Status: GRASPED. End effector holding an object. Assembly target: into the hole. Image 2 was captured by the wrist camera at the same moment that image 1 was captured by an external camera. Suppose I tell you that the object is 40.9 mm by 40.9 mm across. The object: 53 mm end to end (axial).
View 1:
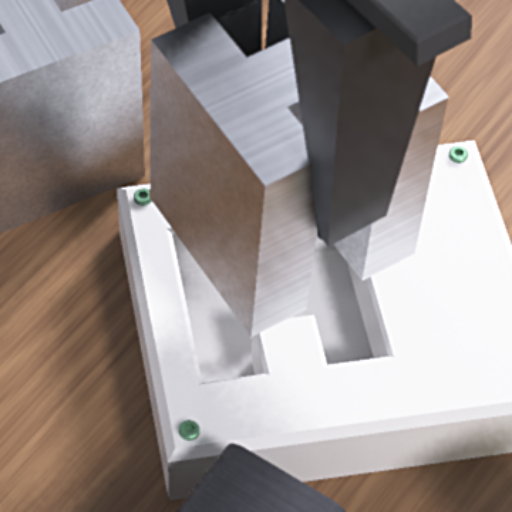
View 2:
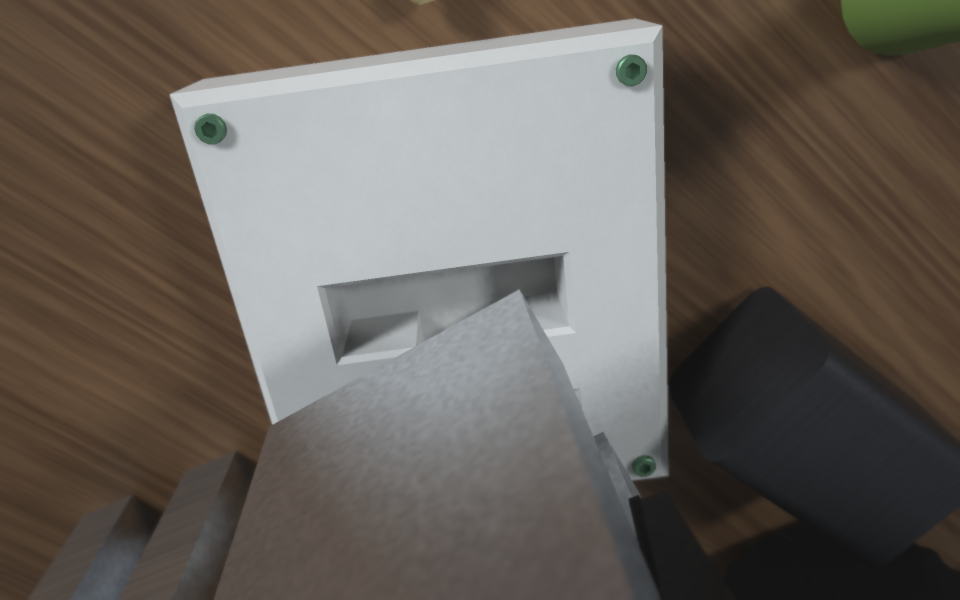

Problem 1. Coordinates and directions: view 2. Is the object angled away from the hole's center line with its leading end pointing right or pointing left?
left
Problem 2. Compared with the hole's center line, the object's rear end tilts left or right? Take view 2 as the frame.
right
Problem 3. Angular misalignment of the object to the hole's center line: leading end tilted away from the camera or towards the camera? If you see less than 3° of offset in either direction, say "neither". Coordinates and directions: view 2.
neither
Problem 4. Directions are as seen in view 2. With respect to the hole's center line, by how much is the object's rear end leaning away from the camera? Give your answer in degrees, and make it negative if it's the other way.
-1
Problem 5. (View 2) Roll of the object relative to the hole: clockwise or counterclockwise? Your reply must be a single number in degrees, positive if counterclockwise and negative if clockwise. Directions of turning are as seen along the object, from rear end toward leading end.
22
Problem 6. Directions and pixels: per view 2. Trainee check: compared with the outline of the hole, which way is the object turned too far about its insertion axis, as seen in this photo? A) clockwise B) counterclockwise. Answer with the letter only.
B
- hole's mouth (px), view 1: (277, 291)
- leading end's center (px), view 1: (280, 225)
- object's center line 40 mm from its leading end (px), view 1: (292, 109)
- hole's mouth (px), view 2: (460, 377)
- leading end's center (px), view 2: (463, 460)
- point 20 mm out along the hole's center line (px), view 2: (463, 444)
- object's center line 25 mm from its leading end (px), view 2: (478, 589)
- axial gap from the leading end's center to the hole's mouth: 24.0 mm
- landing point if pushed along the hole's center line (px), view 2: (460, 377)
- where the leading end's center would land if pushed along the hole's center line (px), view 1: (276, 290)
